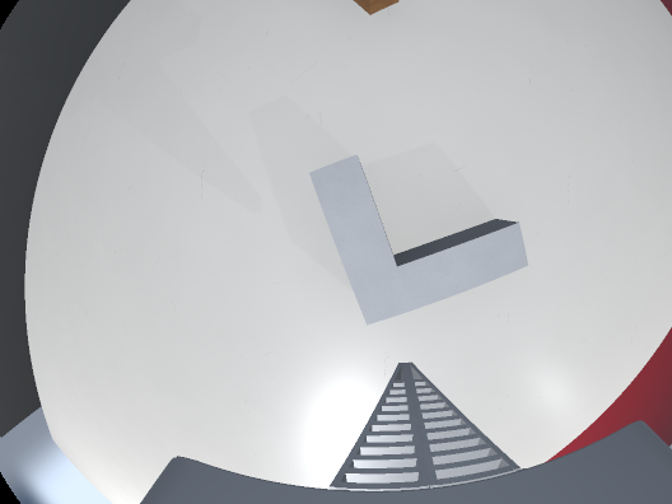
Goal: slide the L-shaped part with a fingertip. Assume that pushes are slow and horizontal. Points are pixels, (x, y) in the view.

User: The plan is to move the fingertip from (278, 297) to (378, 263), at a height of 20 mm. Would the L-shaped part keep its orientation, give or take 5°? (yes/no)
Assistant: yes

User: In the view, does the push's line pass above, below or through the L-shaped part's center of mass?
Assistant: Through it

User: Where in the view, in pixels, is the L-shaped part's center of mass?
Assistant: (408, 249)

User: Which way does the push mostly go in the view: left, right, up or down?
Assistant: right
